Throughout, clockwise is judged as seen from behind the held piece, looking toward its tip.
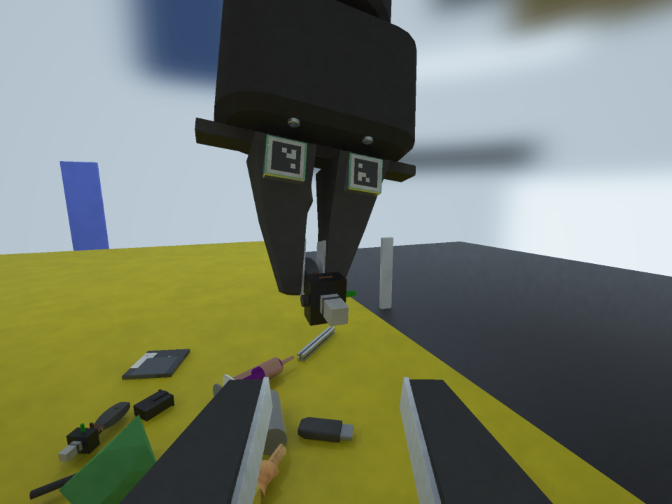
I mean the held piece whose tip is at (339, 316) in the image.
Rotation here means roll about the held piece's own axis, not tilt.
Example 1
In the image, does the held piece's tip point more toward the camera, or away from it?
Toward

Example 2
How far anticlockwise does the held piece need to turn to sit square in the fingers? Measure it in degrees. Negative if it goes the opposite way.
8
